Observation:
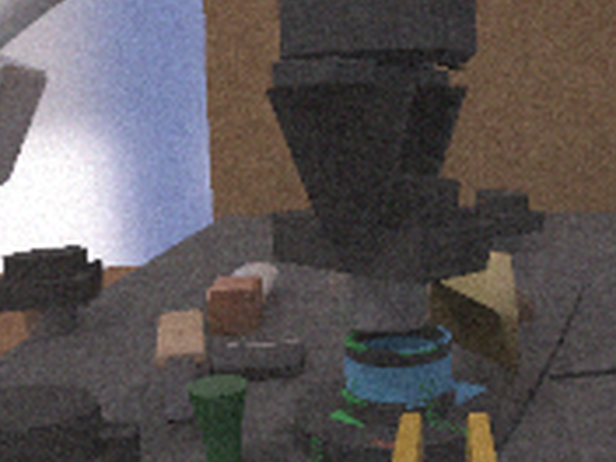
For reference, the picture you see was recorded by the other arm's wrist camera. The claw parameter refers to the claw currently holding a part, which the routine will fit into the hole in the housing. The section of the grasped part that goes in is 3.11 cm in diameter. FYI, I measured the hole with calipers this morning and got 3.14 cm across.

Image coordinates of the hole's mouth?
[397, 335]
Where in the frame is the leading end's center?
[378, 319]
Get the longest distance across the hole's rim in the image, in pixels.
93
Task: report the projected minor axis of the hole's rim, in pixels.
27
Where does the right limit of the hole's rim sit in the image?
[443, 333]
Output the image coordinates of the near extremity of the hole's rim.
[398, 349]
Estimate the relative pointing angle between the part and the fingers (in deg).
3.9
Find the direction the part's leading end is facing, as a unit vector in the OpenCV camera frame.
[-0.05, 0.95, 0.30]
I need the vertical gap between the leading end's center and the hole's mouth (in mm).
11.2
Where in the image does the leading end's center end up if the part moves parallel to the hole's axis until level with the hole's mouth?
[379, 353]
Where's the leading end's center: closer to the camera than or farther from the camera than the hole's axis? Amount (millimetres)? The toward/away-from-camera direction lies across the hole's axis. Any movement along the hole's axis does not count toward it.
Hard to tell from this view: somewhere between 34.0 mm closer and 17.0 mm closer. I'd look again from closer, or from another side.
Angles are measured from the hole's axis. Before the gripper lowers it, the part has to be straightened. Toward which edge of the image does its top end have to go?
Left
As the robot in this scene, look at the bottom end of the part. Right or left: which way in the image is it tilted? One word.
left
